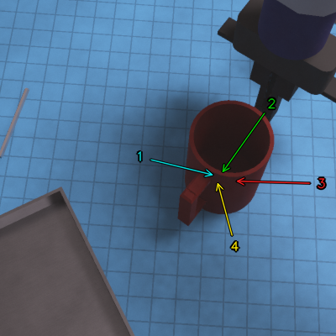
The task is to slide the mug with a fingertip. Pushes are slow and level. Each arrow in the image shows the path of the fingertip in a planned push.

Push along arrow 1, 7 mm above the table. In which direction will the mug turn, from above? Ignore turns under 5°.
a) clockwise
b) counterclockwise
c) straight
a
